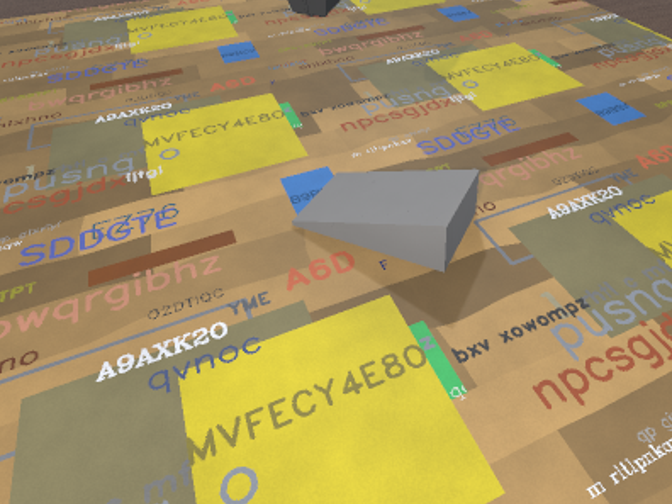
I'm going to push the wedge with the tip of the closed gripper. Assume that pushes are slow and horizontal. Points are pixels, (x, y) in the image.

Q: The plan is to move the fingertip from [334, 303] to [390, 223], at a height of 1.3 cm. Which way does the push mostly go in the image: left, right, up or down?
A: up

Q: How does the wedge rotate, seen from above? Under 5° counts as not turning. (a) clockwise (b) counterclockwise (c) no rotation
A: c
